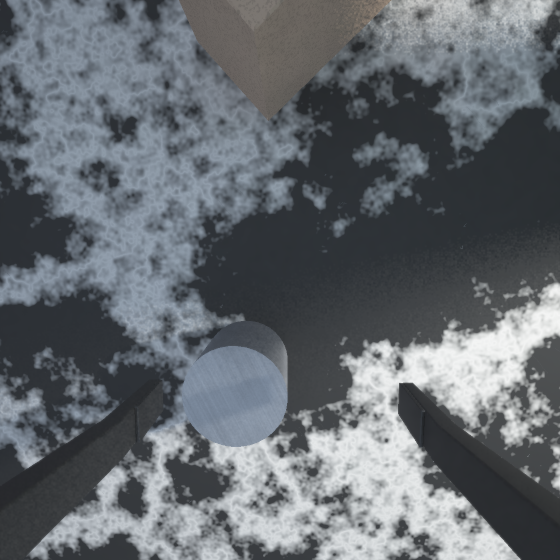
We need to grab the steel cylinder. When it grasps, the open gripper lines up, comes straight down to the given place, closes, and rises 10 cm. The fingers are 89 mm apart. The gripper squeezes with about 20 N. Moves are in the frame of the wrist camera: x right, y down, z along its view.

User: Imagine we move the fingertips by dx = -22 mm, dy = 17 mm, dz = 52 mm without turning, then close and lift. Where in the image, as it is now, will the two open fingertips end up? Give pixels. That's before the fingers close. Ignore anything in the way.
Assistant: (155, 392) and (321, 394)

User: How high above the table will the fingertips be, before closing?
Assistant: 46 mm

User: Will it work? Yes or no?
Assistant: Yes
